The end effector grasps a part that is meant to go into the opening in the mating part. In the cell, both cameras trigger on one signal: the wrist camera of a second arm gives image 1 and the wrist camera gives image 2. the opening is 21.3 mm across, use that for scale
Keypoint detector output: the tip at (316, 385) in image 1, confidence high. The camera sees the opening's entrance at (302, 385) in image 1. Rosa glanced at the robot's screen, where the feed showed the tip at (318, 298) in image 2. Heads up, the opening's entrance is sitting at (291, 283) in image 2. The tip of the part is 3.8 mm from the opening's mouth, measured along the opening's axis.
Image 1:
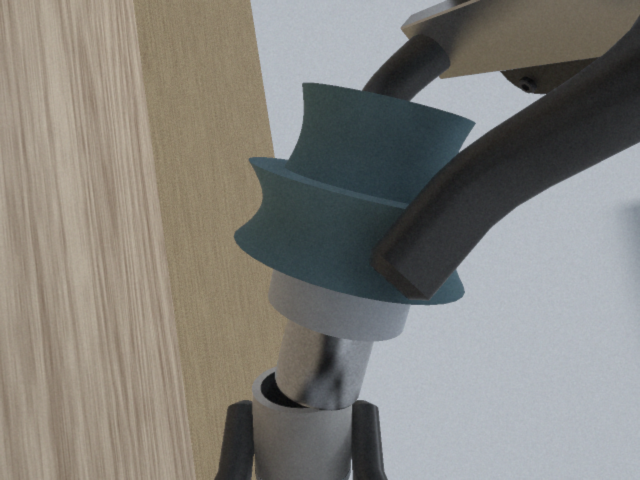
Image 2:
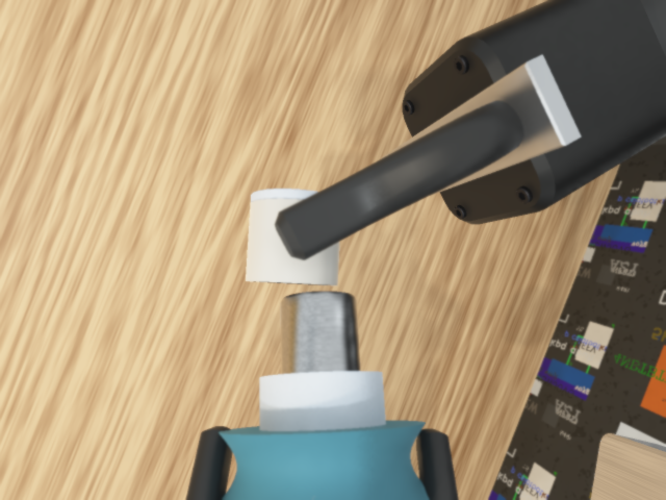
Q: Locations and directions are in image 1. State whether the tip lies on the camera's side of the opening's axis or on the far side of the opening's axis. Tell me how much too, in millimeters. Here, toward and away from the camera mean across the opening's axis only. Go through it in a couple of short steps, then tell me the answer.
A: Image 1: tip at (316, 385), opening at (302, 385)
Image 2: tip at (318, 298), opening at (291, 283)
Let g be the gap along the axis, d the offset away from image 1's camera, and s the offset to the right in image 1
s ≈ 3.5 mm
In image 1 it looks -0.1 mm out along the axis: 0.87 g + 0.49 d - 0.01 s = -0.1
In image 2 it looks 7.5 mm across the axis (right is positive): -0.98 d + 0.18 s = 7.5
Solving: g = 3.9 mm, d = -7.0 mm
Final answer: 7.0 mm to the camera's side
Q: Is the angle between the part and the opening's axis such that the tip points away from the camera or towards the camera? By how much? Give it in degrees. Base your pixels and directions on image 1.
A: 2 degrees away
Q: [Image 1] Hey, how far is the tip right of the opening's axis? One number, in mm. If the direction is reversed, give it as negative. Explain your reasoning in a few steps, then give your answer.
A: Tip at (316, 385), opening at (302, 385)
Gap along the axis ≈ 3.8 mm
Pushed straight in, it lands at (316, 399)
Its miss has a component of 14.2 px right
Scale that way ≈ 4.03 px/mm
Offset = 14.2 / 4.03 = 3.5 mm
Final answer: 3.5
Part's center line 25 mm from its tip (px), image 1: (340, 288)
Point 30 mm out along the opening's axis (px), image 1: (300, 272)
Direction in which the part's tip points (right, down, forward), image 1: [-0.22, 0.95, 0.23]
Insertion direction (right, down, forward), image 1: [0.00, 0.98, 0.21]
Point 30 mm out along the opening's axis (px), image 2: (285, 393)
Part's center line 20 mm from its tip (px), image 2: (321, 374)
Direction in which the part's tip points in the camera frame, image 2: [-0.04, -0.96, 0.29]
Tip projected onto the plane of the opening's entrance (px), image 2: (319, 284)
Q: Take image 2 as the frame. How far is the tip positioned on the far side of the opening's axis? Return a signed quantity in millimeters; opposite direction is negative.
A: -2.0
